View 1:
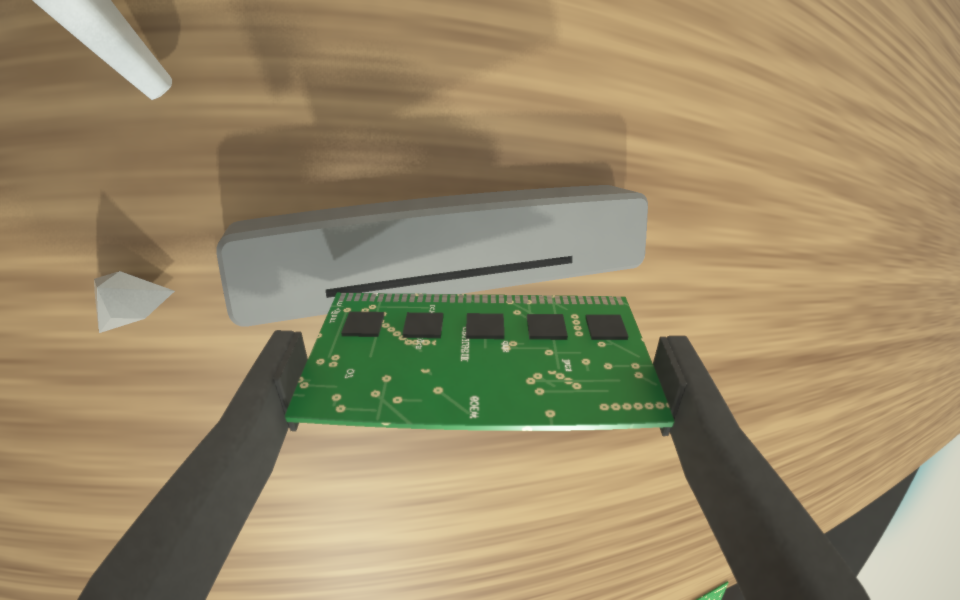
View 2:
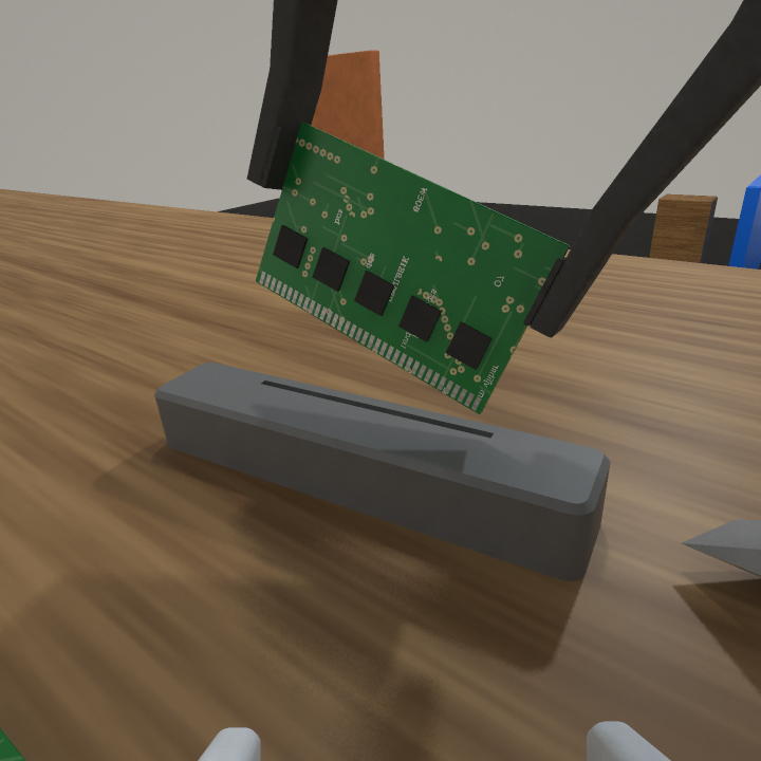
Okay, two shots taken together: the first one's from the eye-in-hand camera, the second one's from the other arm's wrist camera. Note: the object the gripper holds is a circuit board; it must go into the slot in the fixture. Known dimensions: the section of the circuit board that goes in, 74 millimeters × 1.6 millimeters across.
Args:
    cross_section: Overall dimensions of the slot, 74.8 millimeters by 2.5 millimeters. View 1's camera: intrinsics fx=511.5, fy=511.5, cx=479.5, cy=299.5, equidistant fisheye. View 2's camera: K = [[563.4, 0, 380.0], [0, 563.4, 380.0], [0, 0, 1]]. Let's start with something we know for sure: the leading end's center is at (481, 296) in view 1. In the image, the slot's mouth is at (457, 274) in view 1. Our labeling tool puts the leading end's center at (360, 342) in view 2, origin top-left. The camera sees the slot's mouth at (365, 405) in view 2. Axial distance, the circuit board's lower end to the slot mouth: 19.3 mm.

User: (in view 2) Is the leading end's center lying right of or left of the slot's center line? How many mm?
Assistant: 0 mm
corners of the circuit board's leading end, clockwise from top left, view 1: (342, 292), (619, 295), (618, 301), (343, 297)
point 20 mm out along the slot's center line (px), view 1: (482, 297)
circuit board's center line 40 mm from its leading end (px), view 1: (479, 411)
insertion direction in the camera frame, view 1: [-0.35, -0.32, 0.88]
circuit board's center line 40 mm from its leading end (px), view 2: (418, 197)
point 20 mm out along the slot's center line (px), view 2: (360, 340)
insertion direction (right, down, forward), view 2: [0.05, 0.89, 0.45]
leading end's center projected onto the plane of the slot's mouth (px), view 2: (365, 405)
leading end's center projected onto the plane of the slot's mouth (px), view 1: (457, 275)
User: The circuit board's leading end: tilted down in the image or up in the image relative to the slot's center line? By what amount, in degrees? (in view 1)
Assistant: up, 13°
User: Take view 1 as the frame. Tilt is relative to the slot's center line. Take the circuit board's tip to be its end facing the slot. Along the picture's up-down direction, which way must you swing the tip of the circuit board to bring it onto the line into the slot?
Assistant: Downward
